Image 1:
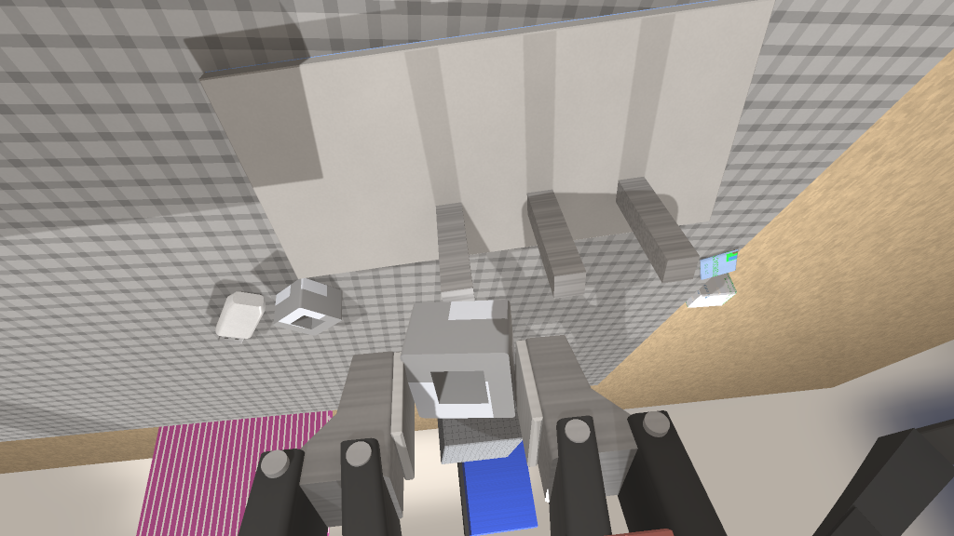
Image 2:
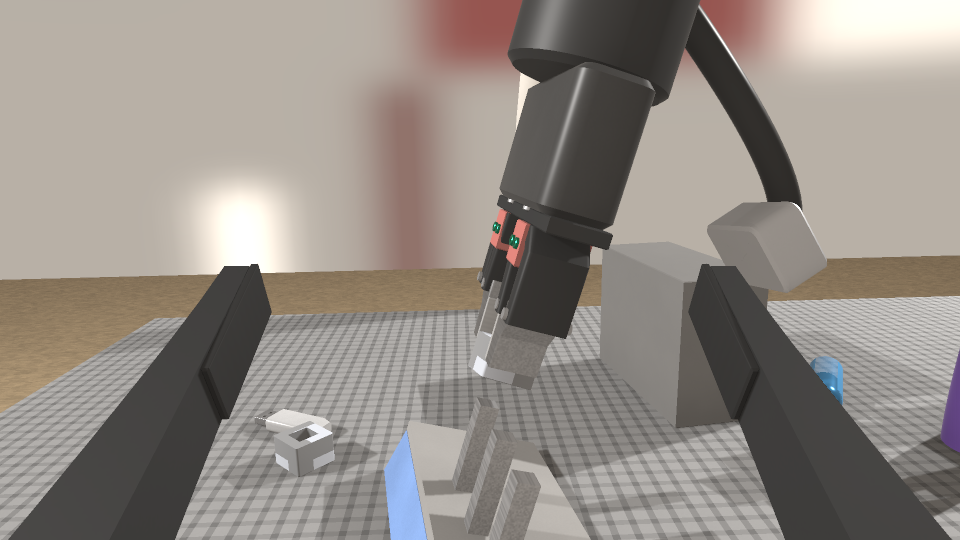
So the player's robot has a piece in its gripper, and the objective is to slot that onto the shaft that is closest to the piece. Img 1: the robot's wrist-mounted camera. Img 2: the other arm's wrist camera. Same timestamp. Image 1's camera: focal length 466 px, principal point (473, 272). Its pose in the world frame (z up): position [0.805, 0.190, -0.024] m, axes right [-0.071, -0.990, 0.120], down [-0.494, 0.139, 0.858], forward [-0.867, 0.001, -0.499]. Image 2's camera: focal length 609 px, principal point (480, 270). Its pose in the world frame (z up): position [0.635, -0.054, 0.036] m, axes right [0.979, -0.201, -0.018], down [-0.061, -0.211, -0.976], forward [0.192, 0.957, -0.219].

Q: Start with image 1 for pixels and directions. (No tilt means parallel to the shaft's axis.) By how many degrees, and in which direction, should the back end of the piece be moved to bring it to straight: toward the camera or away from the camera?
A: 4°, away from the camera
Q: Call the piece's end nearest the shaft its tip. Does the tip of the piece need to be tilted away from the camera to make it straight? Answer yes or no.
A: no
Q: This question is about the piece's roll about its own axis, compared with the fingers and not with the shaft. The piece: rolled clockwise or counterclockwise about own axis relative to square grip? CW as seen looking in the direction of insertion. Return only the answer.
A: Counterclockwise
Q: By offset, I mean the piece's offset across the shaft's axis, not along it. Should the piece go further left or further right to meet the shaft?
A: left
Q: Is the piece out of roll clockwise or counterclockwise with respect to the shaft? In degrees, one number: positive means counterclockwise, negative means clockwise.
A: 1
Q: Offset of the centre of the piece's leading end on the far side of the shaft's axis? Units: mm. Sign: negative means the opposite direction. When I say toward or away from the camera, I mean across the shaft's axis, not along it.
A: -0.9
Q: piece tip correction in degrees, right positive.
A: -10
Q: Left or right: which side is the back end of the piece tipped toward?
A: Left
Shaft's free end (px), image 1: (458, 301)
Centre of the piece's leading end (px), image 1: (466, 334)
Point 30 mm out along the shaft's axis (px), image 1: (468, 393)
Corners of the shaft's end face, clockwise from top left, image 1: (441, 292), (472, 287), (476, 309), (445, 313)
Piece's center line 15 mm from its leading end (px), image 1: (461, 381)
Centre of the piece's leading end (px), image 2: (498, 377)
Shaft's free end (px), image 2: (488, 402)
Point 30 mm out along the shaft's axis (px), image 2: (506, 340)
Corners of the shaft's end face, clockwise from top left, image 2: (476, 397), (494, 400), (499, 408), (480, 405)
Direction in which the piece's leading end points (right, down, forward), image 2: [-0.30, 0.95, -0.03]
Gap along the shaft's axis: 13.1 mm
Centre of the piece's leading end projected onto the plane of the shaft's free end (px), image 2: (490, 404)
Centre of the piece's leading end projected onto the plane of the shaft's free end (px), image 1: (462, 298)
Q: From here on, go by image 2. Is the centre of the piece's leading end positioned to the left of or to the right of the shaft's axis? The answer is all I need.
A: Right
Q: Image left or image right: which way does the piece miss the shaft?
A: Image right
